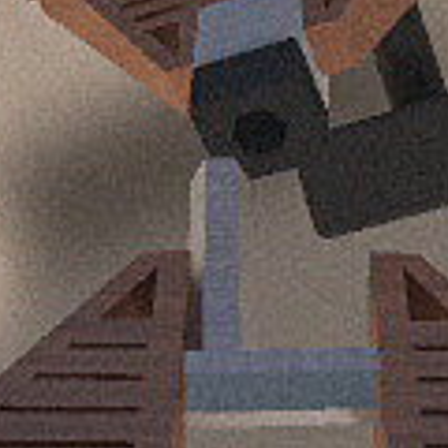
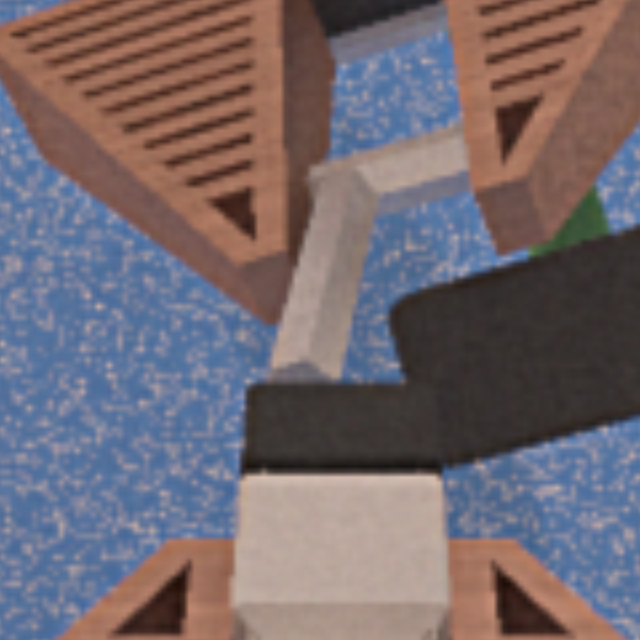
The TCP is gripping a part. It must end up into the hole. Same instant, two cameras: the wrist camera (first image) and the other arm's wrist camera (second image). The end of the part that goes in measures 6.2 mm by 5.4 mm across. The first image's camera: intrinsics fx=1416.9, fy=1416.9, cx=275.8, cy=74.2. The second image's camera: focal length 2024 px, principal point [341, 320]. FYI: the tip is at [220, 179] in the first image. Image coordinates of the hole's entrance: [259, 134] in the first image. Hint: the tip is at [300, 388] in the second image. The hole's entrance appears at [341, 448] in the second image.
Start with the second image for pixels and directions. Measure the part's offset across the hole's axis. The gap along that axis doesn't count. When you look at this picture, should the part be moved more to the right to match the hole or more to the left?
right
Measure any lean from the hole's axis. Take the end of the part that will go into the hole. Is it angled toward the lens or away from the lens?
Toward the lens
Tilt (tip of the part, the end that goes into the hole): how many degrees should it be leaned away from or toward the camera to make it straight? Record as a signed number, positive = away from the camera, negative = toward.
7°
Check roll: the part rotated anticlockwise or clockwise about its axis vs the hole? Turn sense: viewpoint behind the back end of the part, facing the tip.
Clockwise
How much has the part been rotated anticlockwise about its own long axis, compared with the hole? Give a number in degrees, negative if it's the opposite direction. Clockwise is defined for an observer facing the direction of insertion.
-20
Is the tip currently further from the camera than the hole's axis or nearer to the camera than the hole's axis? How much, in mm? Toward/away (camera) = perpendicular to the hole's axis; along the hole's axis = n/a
Further, 3 mm
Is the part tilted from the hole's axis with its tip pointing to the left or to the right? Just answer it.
Left
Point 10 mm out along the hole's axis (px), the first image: [257, 188]
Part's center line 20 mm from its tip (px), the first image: [221, 280]
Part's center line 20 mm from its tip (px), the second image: [330, 270]
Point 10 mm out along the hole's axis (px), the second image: [341, 363]
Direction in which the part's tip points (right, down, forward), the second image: [-0.11, 0.47, -0.88]
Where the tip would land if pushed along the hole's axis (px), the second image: [298, 480]
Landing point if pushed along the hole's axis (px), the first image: [224, 121]
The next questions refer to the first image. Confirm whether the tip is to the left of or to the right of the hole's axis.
Left
